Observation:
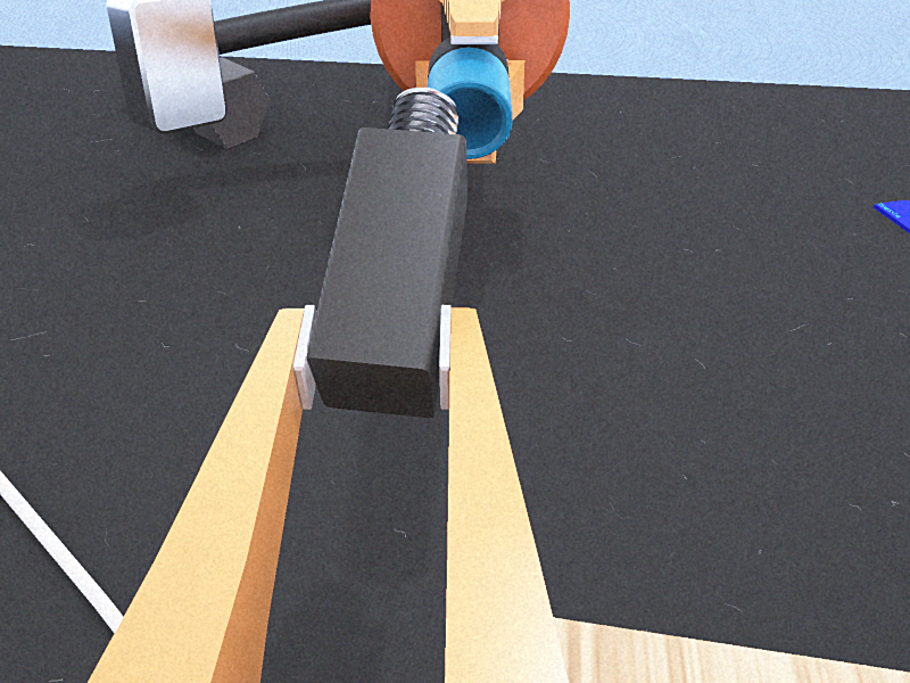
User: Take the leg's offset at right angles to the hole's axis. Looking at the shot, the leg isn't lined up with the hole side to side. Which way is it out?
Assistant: Left
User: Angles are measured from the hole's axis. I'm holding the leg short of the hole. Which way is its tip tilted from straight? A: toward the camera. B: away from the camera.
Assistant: A
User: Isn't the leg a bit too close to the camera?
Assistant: Yes
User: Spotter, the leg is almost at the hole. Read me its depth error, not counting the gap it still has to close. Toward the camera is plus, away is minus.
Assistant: +7 mm
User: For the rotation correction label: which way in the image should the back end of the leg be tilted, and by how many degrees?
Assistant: Right, 6°
